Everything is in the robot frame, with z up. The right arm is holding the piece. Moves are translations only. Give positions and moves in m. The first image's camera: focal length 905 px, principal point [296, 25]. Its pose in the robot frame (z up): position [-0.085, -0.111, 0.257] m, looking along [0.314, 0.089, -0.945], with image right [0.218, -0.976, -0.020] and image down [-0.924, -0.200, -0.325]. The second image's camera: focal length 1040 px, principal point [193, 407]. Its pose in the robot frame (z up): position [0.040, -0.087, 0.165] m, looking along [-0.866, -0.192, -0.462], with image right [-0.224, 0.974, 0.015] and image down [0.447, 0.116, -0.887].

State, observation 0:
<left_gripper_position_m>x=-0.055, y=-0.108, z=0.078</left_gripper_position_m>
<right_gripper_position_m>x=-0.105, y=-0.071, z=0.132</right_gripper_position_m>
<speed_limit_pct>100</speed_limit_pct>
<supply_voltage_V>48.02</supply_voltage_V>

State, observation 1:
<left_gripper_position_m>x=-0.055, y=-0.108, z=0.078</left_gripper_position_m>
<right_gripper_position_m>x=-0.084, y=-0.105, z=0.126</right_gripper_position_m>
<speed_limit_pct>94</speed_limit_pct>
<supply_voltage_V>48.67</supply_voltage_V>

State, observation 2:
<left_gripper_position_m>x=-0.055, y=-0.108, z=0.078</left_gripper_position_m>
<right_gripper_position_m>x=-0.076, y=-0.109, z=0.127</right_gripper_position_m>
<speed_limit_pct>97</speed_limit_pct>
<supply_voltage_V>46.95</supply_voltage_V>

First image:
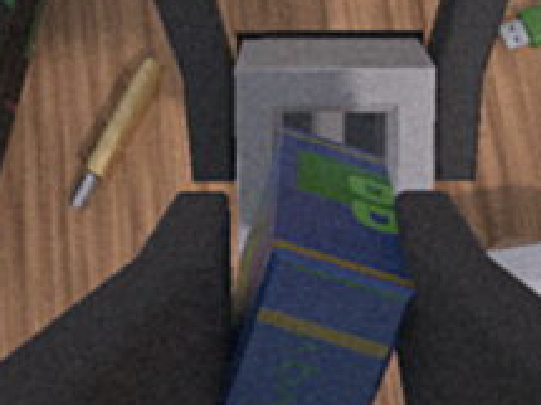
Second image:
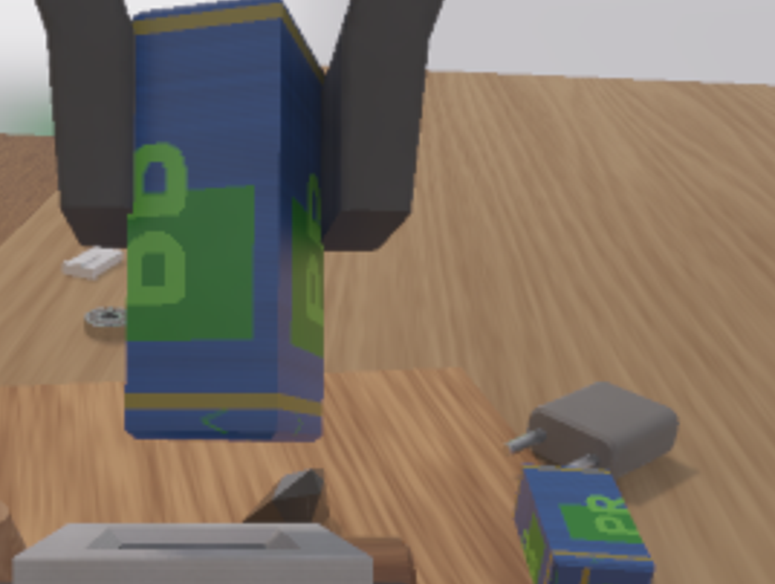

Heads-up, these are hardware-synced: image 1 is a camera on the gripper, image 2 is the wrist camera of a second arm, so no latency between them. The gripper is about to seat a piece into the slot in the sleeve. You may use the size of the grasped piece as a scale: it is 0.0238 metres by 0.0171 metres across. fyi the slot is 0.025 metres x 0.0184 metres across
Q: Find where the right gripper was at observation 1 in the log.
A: x=-0.084, y=-0.105, z=0.126
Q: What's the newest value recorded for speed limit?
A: 97%
